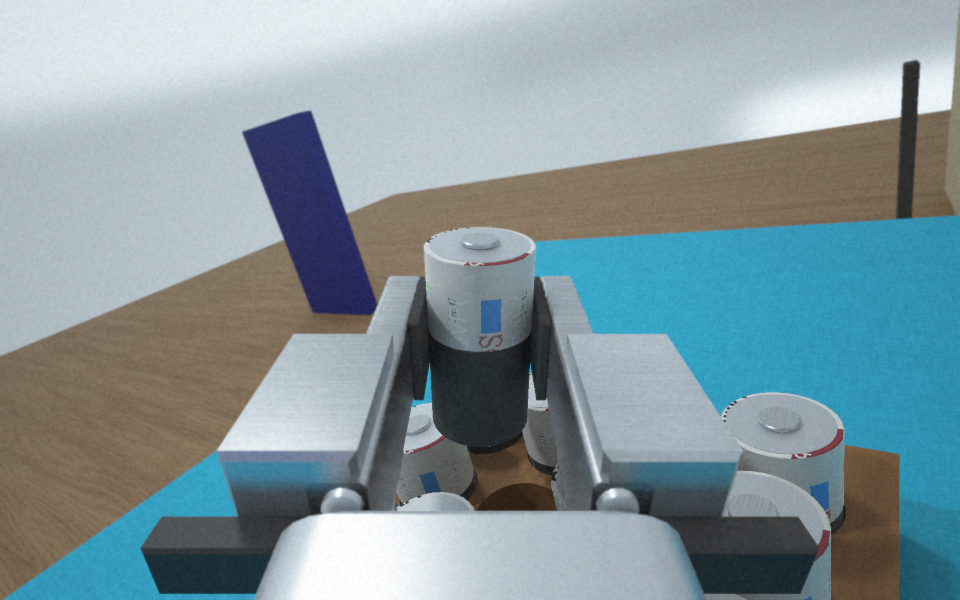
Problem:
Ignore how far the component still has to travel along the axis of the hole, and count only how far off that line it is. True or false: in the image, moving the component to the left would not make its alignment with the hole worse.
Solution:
False
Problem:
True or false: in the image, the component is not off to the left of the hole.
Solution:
False
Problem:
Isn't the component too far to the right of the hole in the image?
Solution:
No
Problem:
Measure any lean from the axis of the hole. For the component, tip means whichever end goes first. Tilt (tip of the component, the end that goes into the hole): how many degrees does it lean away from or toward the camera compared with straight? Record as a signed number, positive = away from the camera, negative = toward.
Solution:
7°
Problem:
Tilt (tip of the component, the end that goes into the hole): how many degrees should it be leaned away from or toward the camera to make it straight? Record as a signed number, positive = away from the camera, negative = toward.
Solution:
-7°
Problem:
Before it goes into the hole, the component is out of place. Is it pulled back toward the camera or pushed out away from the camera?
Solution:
Pushed out
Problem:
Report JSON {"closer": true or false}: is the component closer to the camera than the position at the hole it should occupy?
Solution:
{"closer": false}
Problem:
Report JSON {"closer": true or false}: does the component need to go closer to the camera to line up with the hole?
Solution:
{"closer": true}
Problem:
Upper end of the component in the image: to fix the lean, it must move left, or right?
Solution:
left
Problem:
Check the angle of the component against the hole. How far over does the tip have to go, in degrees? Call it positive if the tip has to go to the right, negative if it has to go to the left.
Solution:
+13°
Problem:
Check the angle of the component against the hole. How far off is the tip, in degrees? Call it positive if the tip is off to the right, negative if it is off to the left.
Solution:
-13°
